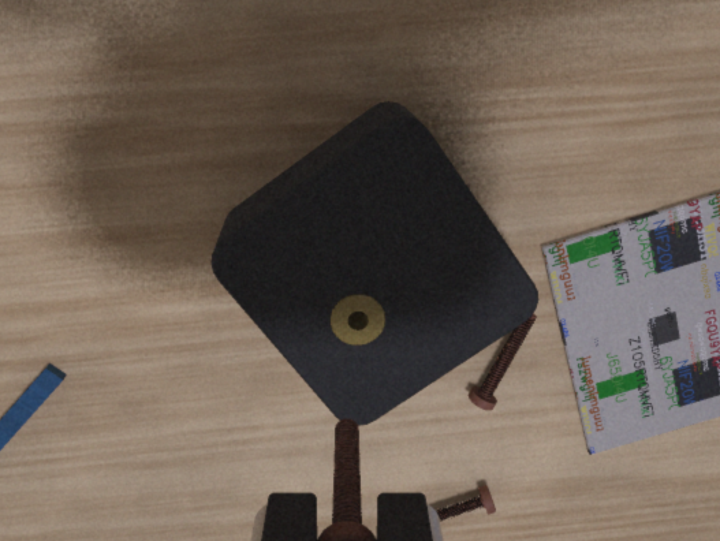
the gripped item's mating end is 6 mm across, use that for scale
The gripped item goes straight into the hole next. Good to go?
No. Tilt the gripped item's tail end 3° right, pivoting on its tip. Move the gripped item 7.3 mm right and 3.2 mm farther from the camera. Then guide it straight in.
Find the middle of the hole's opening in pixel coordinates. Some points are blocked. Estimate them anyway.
x=358, y=320
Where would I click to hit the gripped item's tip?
x=347, y=428
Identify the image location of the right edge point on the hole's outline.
x=368, y=319
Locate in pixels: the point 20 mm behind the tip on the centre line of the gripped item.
x=347, y=481
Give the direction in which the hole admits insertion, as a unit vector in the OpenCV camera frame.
[-0.06, -0.30, 0.95]
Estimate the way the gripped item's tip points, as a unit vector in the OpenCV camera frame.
[0.00, -0.28, 0.96]
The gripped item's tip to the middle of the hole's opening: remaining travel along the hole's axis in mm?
64.5 mm
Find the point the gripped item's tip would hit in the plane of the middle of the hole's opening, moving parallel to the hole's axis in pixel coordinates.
x=335, y=315
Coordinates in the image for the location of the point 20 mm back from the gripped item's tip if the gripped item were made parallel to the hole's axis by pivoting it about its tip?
x=352, y=483
